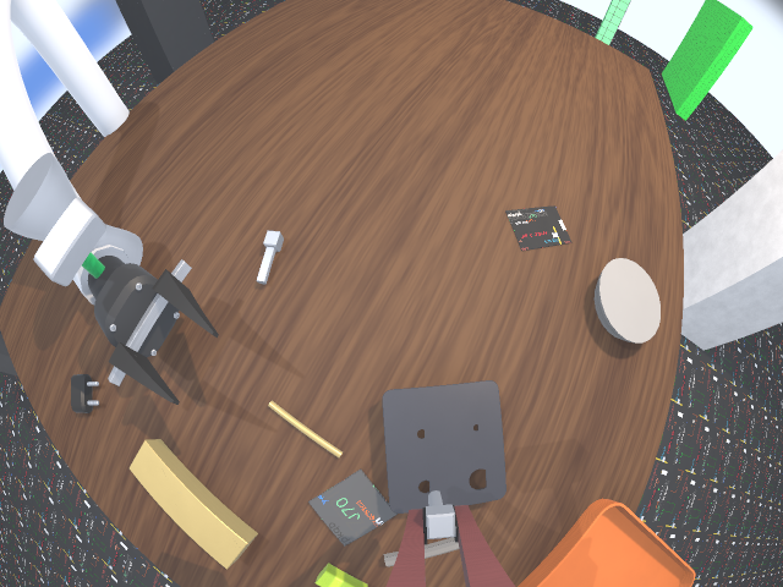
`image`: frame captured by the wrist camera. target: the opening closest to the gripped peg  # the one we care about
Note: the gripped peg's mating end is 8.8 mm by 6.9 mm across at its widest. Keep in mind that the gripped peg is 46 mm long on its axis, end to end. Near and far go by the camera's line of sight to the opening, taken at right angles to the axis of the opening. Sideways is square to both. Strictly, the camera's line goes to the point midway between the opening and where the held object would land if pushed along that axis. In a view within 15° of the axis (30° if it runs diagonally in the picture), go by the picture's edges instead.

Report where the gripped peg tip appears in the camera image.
(435, 497)

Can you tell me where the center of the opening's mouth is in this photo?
(425, 487)

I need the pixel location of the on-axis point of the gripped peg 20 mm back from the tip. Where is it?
(437, 508)

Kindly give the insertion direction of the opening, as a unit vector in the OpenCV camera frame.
[-0.02, 0.34, 0.94]

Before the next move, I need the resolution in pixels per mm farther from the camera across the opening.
1.4

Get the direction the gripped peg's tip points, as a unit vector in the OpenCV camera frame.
[0.08, 0.33, 0.94]

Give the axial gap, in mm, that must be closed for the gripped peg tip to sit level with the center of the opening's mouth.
Hard to tell at this size: probably 29 to 53 mm. A closer look would help.

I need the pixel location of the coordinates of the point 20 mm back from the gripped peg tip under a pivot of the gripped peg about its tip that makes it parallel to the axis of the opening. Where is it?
(441, 508)

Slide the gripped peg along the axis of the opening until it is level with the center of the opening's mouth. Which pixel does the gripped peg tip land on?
(427, 482)

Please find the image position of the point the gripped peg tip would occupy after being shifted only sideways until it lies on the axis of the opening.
(433, 502)

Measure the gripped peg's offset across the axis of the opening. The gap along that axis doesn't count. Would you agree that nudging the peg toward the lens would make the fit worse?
Yes

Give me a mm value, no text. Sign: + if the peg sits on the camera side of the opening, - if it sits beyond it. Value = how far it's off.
2

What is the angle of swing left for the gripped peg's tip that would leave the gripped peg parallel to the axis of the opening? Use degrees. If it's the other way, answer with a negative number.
6

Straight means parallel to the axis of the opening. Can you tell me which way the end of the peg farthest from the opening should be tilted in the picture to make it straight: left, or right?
Right
